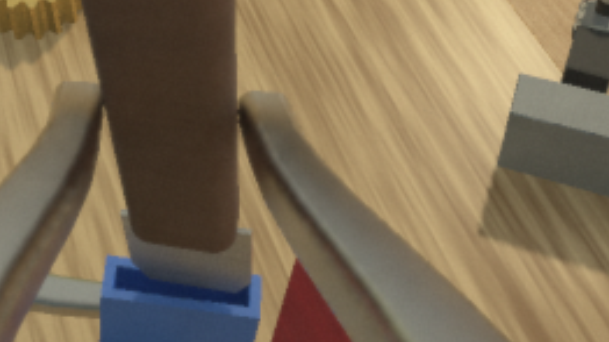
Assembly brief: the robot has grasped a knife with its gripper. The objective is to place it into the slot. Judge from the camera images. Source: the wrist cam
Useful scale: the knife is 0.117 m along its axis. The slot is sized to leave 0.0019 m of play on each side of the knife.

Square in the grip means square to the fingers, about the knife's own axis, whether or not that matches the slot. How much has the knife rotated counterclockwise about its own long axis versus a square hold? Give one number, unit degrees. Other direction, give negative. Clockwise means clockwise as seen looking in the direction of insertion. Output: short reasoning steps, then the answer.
Across its leading end, its midline runs from [151, 277] to [234, 291]
Square in the fingers, that would run from [150, 283] to [234, 285]
So it's rolled about 8° clockwise
So: -8
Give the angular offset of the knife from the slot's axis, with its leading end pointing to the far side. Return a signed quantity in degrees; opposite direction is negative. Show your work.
If it were straight, the knife would be seen about 29° from end-on
It's seen about 20° from end-on
Its rear end leans 29 - 20 = 9° to the near side, so its leading end points to the far side
So: 9
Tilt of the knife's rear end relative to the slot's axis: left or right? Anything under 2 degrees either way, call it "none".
left
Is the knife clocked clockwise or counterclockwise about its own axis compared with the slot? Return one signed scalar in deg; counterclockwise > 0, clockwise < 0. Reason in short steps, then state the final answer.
Across its leading end, its midline runs from [151, 277] to [234, 291]
Matched to the slot, that would run from [150, 280] to [234, 288]
So it's rolled about 4° clockwise
So: -4
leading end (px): [192, 284]
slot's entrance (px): [181, 286]
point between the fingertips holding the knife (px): [170, 103]
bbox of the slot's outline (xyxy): [113, 266, 250, 306]
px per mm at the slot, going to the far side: 4.5
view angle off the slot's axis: 28 degrees
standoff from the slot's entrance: 1.5 mm
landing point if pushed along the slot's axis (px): [192, 288]
